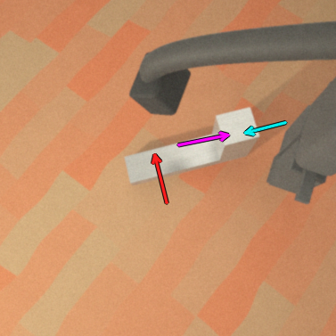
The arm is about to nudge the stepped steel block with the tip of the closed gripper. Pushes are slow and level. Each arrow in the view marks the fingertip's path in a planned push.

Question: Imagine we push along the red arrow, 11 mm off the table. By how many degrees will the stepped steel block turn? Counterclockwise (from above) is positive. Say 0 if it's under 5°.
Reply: -29
